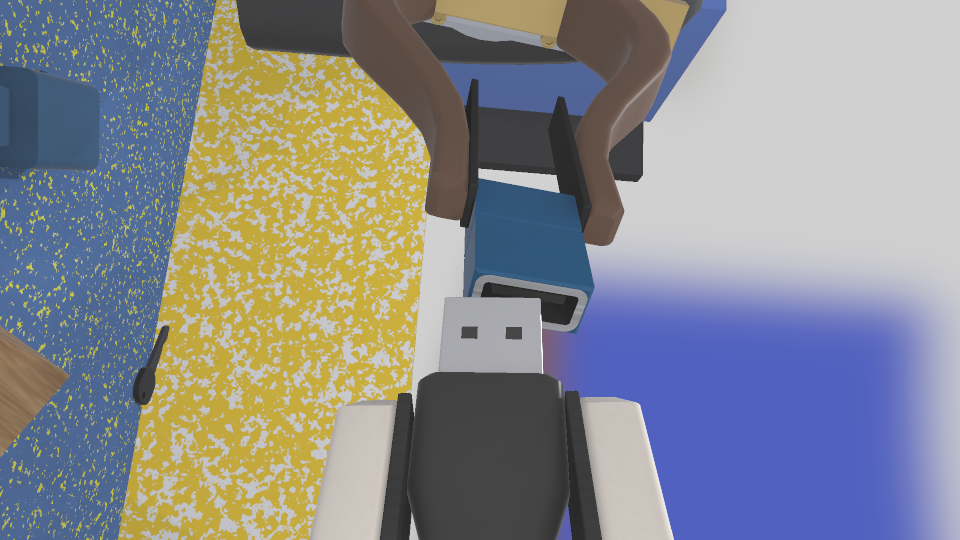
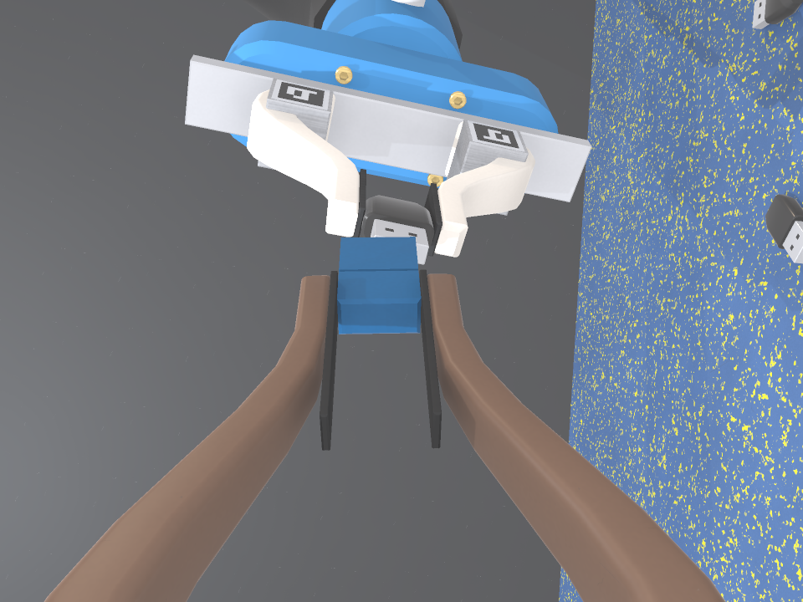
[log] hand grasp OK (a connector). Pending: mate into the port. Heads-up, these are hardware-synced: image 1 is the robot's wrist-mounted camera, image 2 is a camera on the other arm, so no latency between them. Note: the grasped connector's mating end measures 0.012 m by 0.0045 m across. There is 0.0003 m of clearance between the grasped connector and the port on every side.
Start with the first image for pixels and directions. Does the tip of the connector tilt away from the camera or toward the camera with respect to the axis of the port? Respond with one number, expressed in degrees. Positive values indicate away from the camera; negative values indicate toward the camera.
-11
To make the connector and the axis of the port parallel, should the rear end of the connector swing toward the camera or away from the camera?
toward
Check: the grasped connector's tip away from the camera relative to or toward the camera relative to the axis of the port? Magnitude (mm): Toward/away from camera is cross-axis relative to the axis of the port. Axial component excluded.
toward, 1.0 mm
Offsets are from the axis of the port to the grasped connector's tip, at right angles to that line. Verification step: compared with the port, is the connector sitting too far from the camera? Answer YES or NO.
NO
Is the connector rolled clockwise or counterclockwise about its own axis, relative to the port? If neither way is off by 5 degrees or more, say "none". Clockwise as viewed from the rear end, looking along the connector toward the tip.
counterclockwise
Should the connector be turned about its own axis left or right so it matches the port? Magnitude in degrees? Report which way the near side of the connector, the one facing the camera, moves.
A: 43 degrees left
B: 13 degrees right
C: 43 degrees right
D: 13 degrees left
B
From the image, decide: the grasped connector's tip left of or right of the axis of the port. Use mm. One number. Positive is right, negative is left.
-4.5
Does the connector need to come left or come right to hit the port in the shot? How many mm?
Right, 4.5 mm
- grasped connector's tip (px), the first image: (492, 307)
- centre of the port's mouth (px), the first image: (527, 304)
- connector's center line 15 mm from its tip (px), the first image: (490, 411)
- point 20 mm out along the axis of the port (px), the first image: (538, 424)
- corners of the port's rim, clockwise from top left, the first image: (484, 281), (579, 297), (568, 325), (476, 310)
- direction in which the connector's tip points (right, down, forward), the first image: [0.03, -0.74, 0.67]
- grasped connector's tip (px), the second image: (399, 250)
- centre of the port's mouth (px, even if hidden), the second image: (378, 252)
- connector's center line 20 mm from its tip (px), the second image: (396, 222)
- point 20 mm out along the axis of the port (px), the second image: (377, 208)
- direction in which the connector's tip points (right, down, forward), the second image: [0.04, 0.40, -0.92]
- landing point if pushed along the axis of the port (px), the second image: (400, 253)
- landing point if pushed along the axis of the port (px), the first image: (492, 300)
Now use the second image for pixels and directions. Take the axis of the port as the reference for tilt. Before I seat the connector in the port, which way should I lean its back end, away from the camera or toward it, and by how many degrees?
Toward the camera, by 11 degrees.
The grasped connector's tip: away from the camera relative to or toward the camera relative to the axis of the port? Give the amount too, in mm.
away, 0.4 mm
